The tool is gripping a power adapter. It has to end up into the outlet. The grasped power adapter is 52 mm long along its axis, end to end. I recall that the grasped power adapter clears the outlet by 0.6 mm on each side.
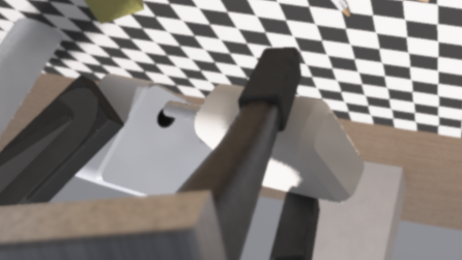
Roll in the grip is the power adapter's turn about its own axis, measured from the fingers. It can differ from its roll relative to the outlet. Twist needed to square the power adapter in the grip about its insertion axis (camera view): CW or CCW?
CW
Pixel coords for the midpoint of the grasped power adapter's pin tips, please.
[186, 124]
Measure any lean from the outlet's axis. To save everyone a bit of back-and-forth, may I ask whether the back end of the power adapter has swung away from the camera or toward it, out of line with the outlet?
Away
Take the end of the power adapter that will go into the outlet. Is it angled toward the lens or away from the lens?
Toward the lens
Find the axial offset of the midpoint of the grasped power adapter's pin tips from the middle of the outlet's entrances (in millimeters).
3.7 mm
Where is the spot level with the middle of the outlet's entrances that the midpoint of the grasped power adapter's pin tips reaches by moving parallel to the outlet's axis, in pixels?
[177, 122]
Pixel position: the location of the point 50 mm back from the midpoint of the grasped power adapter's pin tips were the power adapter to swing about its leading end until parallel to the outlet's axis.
[327, 160]
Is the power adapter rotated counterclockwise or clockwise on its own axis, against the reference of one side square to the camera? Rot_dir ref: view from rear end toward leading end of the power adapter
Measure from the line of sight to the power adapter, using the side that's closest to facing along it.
clockwise
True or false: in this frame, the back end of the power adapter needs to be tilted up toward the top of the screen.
False
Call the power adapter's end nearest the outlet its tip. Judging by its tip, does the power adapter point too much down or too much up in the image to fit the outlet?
down
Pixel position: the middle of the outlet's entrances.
[189, 128]
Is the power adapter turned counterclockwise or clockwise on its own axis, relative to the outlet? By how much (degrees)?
clockwise, 10.7°
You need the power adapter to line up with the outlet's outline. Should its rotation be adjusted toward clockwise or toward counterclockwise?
It should be adjusted toward counterclockwise.
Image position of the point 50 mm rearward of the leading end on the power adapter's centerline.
[336, 155]
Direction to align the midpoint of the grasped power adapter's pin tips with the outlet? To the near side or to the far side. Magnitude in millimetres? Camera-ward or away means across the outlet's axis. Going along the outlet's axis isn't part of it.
far side, 4.9 mm
